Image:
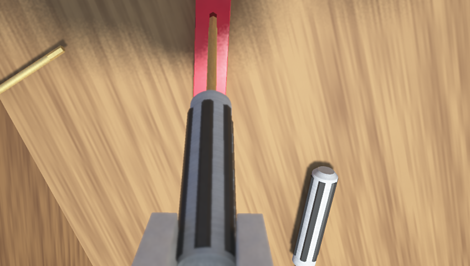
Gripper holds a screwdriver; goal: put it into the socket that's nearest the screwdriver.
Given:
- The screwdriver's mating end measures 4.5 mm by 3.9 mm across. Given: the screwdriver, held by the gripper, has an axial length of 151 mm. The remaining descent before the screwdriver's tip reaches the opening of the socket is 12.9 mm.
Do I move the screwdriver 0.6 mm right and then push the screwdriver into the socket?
No. That move goes the wrong way. Swing the screwdriver's back end 20.0 deg up in the image, pivoting on its tip. Roll it 2.4 deg clockwise, as seen from its back end. Shift the screwdriver 0.6 mm left. Then push it straight in.
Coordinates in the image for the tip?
(213, 19)
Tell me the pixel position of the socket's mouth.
(212, 16)
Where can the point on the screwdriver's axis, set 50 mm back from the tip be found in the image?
(211, 72)
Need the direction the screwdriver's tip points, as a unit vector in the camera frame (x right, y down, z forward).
[-0.03, -0.69, 0.73]
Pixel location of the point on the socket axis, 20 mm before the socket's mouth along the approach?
(211, 21)
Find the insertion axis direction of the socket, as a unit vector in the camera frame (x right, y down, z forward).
[-0.01, -0.40, 0.92]
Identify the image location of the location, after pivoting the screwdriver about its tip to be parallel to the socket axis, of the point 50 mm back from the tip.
(209, 36)
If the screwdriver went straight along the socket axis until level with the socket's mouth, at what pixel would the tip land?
(213, 16)
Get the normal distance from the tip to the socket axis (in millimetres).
0.6 mm
